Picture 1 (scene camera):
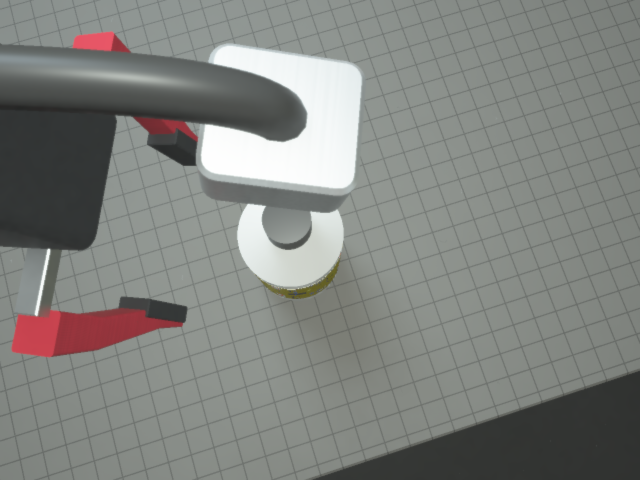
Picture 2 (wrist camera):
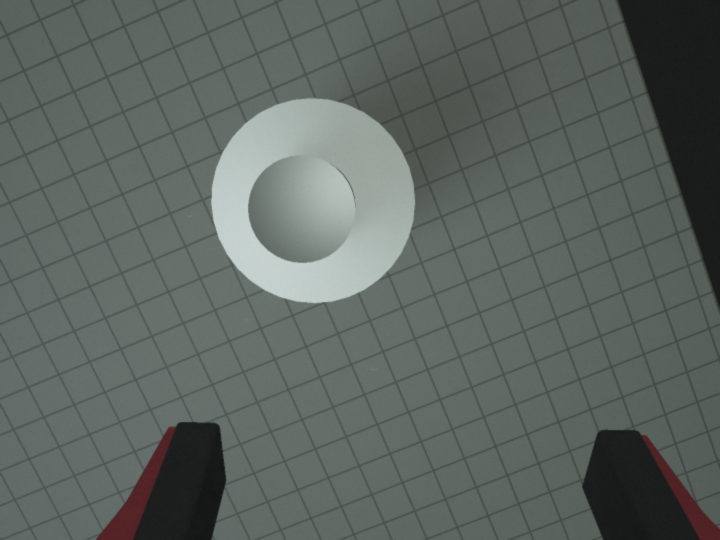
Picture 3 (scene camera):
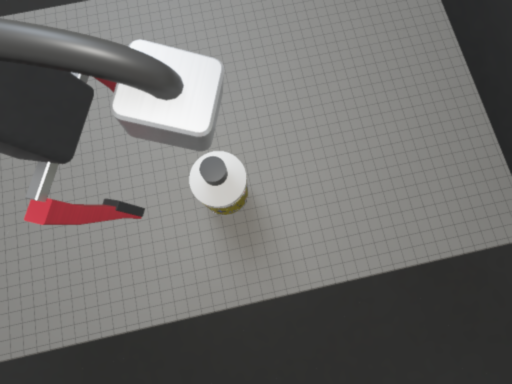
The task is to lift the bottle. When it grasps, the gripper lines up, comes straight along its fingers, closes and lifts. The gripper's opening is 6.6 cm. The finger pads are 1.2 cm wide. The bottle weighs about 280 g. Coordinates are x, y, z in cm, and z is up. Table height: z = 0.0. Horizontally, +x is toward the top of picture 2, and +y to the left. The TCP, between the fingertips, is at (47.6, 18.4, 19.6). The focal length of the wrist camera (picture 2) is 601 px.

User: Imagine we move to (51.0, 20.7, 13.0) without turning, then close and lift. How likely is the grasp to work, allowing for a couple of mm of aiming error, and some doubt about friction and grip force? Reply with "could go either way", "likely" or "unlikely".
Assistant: likely
